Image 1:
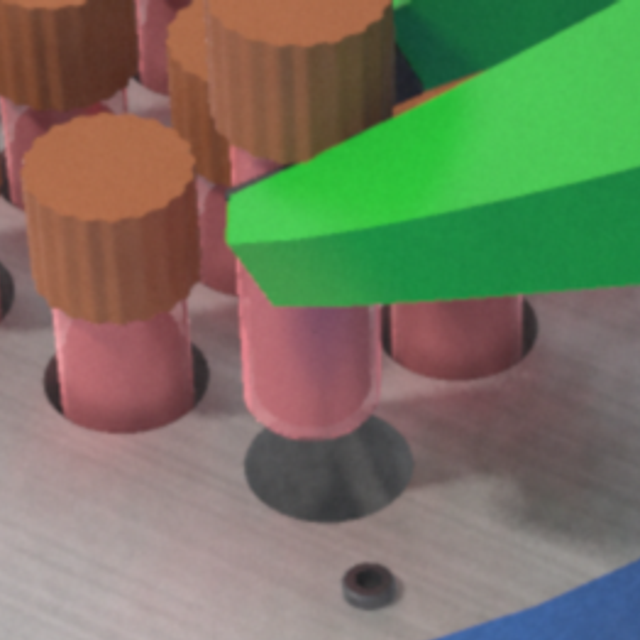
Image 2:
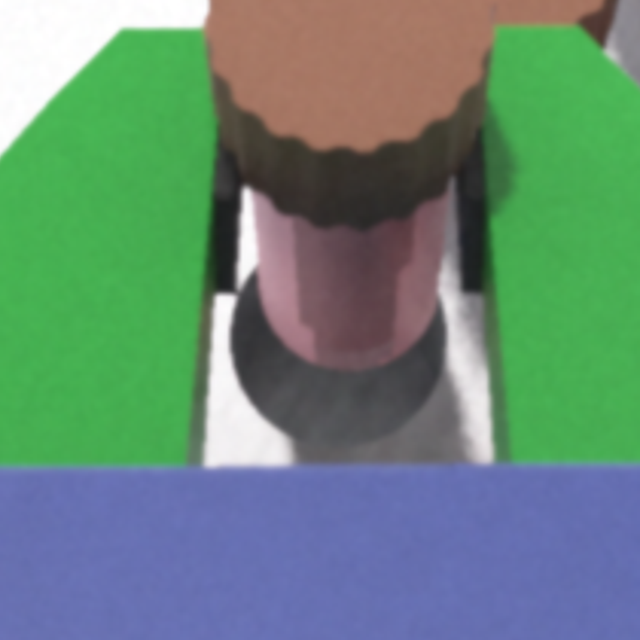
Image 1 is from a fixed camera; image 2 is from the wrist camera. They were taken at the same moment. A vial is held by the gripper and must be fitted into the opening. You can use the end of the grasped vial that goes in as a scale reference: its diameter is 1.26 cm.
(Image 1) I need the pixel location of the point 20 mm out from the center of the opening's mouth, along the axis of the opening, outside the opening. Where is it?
(323, 298)
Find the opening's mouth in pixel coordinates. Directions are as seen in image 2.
(338, 333)
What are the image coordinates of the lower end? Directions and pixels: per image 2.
(349, 282)
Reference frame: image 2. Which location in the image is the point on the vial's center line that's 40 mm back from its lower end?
(349, 47)
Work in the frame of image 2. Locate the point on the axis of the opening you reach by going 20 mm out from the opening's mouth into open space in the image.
(337, 239)
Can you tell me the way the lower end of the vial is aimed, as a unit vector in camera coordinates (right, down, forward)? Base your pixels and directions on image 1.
[-0.02, 0.68, 0.73]
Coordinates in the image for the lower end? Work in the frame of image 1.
(313, 398)
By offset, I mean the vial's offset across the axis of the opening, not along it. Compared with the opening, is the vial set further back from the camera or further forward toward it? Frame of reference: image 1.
Further back
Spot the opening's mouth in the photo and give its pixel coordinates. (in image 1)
(328, 464)
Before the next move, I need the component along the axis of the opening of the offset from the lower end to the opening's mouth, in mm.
7.4 mm
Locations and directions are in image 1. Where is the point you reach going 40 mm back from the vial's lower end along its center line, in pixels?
(300, 38)
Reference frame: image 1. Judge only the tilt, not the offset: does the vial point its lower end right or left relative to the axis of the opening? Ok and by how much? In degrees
0 deg
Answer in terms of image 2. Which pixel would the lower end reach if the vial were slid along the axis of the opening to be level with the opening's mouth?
(349, 315)
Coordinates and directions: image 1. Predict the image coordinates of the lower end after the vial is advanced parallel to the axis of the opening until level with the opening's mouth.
(315, 458)
